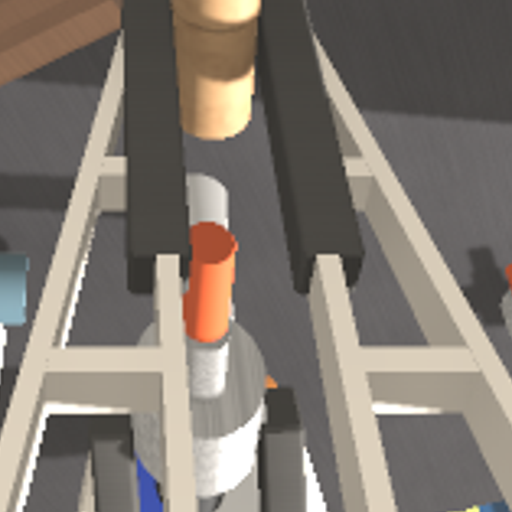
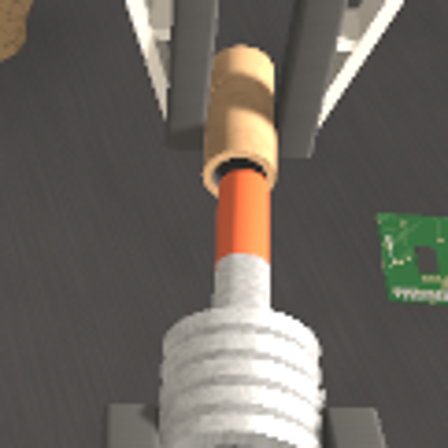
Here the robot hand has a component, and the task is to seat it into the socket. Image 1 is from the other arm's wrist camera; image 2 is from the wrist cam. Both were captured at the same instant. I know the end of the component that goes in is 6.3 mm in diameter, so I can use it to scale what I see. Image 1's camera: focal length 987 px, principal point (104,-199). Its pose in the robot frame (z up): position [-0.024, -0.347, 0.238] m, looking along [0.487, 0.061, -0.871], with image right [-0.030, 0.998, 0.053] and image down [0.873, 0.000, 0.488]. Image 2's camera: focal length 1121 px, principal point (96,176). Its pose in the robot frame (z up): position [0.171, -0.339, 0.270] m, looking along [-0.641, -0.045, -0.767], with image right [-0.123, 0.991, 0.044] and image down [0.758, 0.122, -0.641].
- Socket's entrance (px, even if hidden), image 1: (208,109)
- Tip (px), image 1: (209,242)
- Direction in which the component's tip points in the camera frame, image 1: [0.01, -0.88, -0.47]
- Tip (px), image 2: (243,185)
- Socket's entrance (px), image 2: (239,176)
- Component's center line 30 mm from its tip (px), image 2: (239,390)
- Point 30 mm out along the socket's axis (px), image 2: (236,348)
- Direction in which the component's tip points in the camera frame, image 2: [0.10, -0.75, 0.66]
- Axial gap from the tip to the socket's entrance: 11.6 mm
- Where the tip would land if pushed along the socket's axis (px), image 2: (243,125)
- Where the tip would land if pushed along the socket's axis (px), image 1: (214,168)

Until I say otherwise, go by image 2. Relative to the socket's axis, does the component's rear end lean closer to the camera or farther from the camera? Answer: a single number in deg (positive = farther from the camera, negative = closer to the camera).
4

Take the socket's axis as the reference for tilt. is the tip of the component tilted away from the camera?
no

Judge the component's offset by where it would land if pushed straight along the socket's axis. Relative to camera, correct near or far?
Far

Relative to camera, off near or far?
Near
